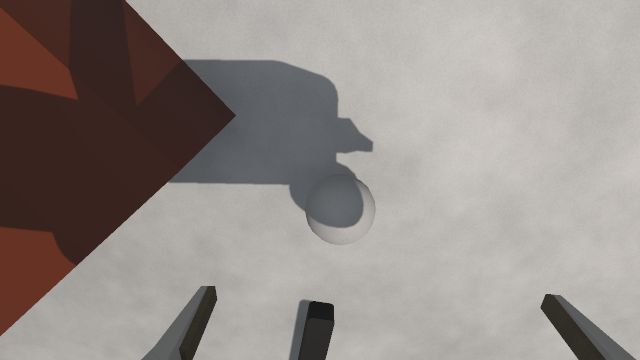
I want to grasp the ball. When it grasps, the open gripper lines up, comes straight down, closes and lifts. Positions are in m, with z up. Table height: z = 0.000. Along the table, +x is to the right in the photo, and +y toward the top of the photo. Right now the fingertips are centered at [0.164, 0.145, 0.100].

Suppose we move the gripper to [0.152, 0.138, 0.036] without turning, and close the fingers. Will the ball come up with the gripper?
No

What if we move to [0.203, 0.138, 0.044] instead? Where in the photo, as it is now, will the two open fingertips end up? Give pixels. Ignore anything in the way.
[338, 218] and [553, 222]

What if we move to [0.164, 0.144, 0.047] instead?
[252, 209] and [473, 213]

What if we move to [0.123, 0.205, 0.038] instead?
[145, 66] and [390, 69]

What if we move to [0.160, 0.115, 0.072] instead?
[236, 297] and [472, 303]

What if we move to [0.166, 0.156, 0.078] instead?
[236, 223] and [519, 229]

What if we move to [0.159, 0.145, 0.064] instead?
[232, 227] and [478, 232]
